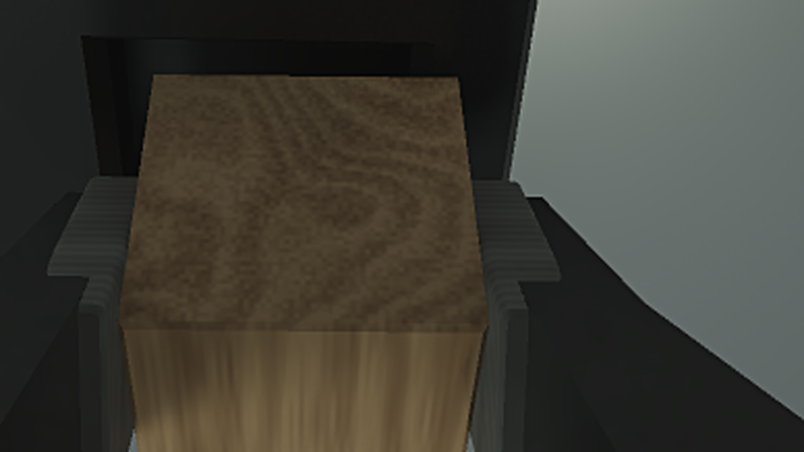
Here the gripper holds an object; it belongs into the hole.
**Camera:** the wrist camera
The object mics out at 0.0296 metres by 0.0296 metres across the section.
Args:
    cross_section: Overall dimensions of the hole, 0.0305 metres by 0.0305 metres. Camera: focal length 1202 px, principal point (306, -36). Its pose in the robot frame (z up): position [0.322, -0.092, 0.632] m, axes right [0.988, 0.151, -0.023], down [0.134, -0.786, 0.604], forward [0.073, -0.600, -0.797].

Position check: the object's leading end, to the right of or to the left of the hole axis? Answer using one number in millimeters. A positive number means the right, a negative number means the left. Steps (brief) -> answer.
Leading end at (304, 173), hole at (260, 163)
Gap along the axis ≈ 1.0 mm
Pushed straight in, it lands at (305, 166)
Its miss has a component of 45.0 px to the right
Scale that way ≈ 9.43 px/mm
Offset = 45.0 / 9.43 = 4.8 mm
So: 4.8

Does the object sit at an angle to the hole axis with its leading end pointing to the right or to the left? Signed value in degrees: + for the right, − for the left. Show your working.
Leading end at (304, 173)
20 mm back along its center line: (303, 339)
If it were straight, that would be at (299, 333)
The difference has a component of 3.9 px to the right
At about 10.81 px/mm, that's 3.9 / 10.81 = 0.4 mm
Its rear end leans asin(0.4 / 20) = 1° that way, so its leading end points to the left
So: -1

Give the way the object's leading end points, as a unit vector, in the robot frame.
[-0.02, 0.04, -1.00]

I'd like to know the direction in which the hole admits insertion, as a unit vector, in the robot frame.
[0.00, 0.00, -1.00]

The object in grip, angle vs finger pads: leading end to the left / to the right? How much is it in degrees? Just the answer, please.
0°

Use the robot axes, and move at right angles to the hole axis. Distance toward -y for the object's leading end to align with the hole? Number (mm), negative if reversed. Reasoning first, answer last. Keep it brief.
Move to the right ≈ -4.8 mm, along [0.99, 0.10, 0.00]
Move away from the viewer ≈ -0.1 mm, along [0.10, -0.99, 0.00]
y: -4.8 × 0.1 + -0.1 × -0.99 = -0.4 mm
So: 0.4

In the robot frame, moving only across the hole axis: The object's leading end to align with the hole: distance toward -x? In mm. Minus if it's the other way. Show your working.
Move to the right ≈ -4.8 mm, along [0.99, 0.10, 0.00]
Move away from the viewer ≈ -0.1 mm, along [0.10, -0.99, 0.00]
x: -4.8 × 0.99 + -0.1 × 0.1 = -4.8 mm
So: 4.8

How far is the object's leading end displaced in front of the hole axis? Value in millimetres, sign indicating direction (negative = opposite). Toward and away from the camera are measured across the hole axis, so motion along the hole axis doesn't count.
-0.1

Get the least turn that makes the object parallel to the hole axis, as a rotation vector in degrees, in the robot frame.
[-2, -1, 0]

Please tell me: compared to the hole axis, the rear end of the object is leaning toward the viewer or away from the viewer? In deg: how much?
2° away

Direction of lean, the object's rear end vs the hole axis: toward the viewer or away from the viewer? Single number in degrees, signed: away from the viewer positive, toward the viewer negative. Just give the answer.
2
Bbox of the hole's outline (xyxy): [103, 51, 413, 259]
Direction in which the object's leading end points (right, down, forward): [0.01, -0.64, 0.77]
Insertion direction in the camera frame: [0.02, -0.60, 0.80]
